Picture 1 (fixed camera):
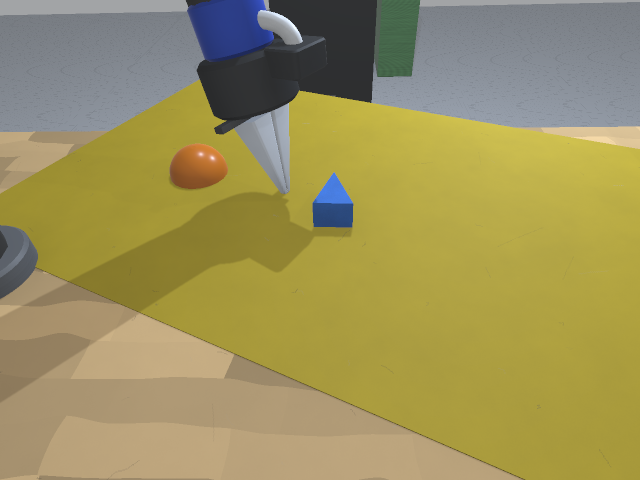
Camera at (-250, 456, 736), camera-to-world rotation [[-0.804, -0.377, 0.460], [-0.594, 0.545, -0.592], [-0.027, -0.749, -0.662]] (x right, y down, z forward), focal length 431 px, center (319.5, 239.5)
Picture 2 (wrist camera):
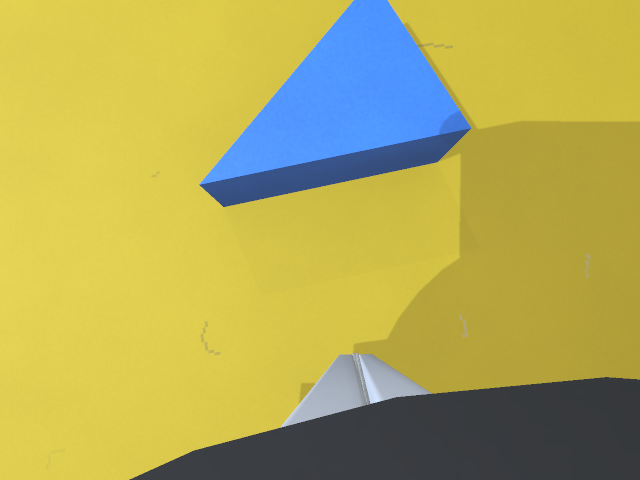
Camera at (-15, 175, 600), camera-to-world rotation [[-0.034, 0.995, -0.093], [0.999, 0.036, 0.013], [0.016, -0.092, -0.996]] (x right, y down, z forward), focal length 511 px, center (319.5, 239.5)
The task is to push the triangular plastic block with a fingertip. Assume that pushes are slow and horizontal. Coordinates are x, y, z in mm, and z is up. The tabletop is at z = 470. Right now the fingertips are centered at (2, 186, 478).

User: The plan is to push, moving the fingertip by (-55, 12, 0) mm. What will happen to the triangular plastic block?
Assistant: It slides, and turns counterclockwise by about 20° (seen from above).
